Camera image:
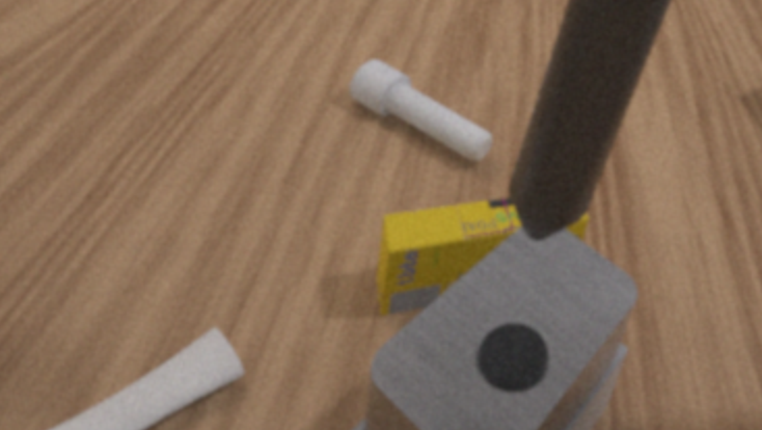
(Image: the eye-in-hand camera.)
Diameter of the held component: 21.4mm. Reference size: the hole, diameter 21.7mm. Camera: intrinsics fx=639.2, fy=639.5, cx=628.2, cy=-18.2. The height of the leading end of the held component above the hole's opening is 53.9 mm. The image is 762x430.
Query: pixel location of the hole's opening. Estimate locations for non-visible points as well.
[514, 353]

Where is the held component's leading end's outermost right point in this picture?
[552, 232]

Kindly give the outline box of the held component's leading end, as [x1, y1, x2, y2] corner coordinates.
[521, 215, 552, 240]

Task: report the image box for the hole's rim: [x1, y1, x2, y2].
[478, 320, 549, 389]

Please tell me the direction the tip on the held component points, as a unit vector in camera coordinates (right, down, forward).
[-0.31, 0.85, 0.42]

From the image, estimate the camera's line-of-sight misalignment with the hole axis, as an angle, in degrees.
34°

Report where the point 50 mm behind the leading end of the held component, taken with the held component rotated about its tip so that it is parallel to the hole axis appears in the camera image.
[576, 74]

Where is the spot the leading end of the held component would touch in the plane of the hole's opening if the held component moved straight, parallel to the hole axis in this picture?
[505, 356]

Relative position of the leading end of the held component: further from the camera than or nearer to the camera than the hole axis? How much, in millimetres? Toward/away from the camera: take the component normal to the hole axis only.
nearer, 1.6 mm

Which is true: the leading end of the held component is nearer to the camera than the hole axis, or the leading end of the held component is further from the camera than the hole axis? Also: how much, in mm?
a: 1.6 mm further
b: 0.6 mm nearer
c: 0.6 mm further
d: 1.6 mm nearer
d

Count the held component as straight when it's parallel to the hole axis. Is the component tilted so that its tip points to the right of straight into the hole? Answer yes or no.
no

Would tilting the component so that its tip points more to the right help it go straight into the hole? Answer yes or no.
yes
